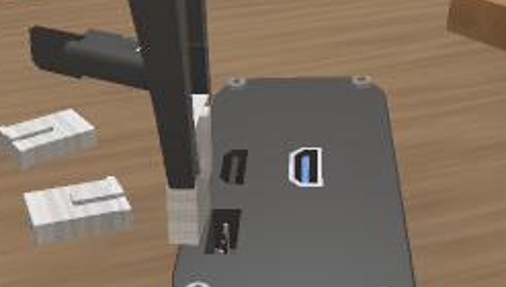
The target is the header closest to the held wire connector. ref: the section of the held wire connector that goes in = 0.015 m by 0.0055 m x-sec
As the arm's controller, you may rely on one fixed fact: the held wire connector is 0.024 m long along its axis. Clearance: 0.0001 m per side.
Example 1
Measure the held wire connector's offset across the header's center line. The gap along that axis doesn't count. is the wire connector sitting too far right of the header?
no

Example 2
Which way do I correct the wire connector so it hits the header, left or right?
right

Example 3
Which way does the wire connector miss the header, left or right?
left

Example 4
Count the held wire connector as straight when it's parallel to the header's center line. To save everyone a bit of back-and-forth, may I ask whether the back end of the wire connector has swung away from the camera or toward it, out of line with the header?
Away

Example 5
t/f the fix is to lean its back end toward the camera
true

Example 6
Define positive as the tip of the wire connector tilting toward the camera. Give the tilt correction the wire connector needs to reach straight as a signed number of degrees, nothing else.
-5
